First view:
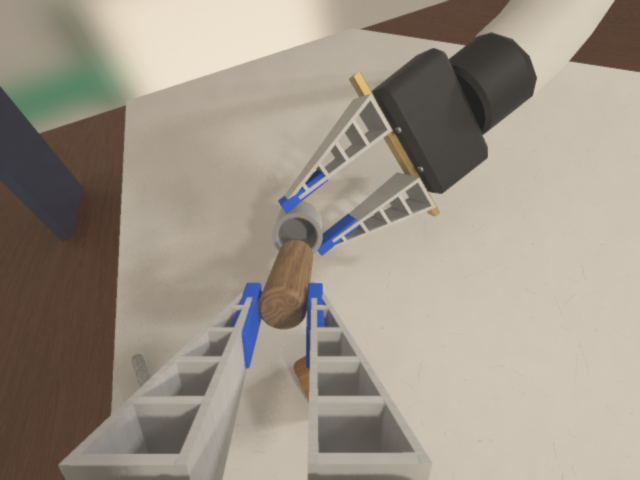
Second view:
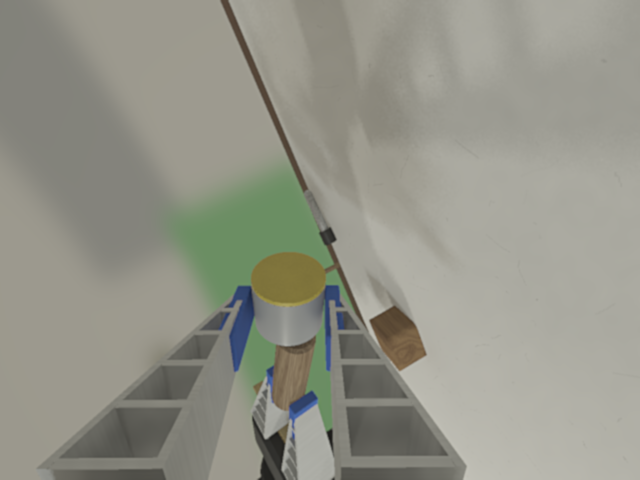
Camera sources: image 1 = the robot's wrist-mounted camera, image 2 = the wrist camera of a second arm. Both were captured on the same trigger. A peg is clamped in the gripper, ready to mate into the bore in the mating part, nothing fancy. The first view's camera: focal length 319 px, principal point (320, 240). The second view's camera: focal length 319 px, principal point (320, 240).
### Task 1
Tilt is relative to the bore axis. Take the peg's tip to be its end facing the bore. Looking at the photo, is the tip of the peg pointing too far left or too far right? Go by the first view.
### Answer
It's pointing too far right.
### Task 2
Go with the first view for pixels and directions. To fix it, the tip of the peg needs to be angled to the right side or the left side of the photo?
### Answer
It needs to be angled to the left side.
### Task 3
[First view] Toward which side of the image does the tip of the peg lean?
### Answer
Right
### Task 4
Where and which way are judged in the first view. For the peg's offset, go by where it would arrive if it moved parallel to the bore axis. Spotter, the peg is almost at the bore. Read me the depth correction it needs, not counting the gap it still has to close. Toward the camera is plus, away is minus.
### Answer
+5.1 mm
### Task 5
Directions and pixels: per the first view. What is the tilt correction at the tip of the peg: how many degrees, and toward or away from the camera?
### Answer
4° toward the camera
